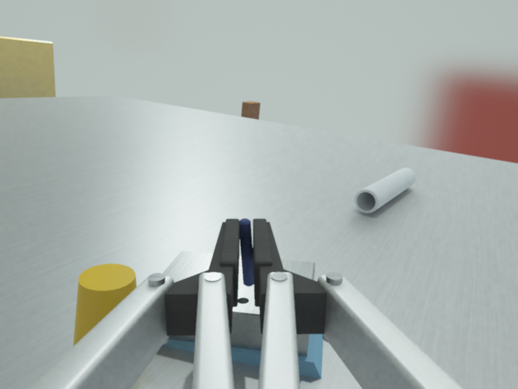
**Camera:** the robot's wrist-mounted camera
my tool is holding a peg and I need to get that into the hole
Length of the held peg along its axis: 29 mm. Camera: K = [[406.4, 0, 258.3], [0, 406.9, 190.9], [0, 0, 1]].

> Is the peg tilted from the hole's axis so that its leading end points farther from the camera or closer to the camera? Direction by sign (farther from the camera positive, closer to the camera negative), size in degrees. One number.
4.0
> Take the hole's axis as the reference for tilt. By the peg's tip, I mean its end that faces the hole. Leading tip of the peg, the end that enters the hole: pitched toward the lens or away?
Away
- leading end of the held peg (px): (249, 284)
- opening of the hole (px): (243, 300)
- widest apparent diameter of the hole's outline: 12 px
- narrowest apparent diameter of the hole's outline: 7 px
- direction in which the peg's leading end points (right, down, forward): [0.05, 0.94, 0.35]
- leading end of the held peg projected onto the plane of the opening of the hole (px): (249, 300)
